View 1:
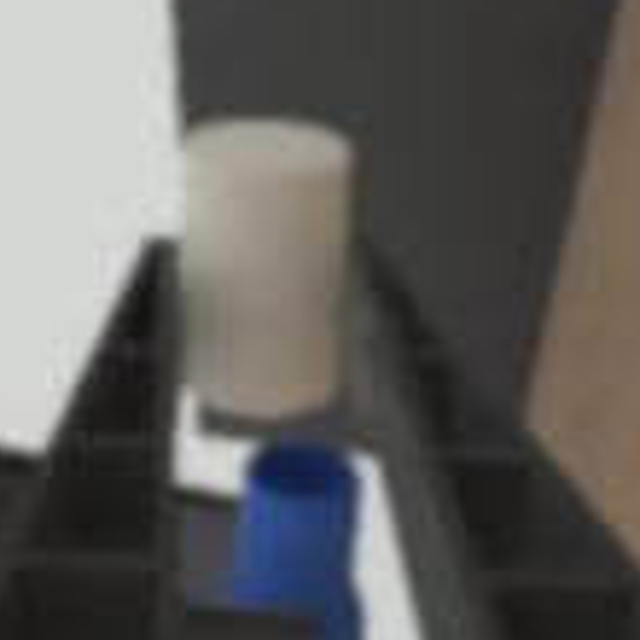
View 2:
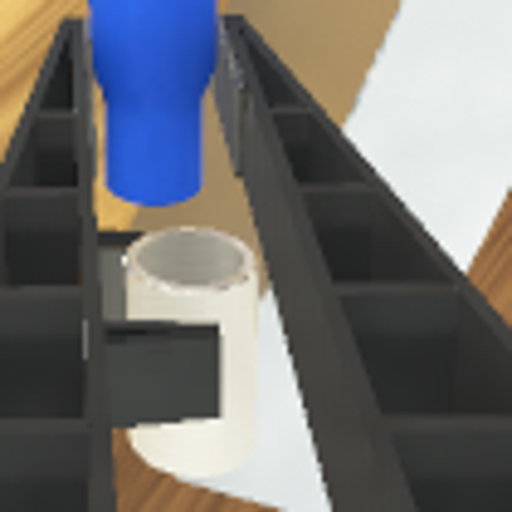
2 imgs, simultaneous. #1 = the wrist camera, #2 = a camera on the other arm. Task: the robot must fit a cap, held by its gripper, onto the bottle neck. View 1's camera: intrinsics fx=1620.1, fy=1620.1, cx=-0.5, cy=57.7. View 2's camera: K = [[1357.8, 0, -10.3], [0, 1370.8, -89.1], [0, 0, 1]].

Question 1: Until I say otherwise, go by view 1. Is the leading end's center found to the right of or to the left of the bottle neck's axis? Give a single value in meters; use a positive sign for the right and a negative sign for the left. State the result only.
-0.0058
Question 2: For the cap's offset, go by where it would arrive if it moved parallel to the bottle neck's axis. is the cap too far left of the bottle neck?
yes
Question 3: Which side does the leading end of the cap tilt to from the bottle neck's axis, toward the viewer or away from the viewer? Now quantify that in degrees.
1 degree toward
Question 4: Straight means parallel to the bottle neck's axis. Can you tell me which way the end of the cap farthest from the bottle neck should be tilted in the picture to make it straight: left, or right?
Right
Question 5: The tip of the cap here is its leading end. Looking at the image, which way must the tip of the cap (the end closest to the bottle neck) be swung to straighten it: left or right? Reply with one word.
left
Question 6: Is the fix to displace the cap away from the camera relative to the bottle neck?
No
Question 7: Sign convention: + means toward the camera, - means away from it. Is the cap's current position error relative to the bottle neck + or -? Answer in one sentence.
The error is -.
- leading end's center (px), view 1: [257, 378]
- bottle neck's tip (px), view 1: [303, 470]
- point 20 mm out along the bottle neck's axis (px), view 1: [315, 309]
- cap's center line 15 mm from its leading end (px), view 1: [261, 257]
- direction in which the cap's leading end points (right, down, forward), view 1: [0.02, 0.96, 0.27]
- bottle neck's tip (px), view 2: [153, 183]
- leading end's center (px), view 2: [190, 257]
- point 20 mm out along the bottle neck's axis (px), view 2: [153, 307]
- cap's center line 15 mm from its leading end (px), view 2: [191, 353]
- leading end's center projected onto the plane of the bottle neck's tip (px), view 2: [190, 202]
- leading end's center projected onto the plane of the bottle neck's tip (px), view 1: [253, 444]
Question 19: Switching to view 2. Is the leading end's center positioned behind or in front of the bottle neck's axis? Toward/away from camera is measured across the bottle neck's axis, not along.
in front
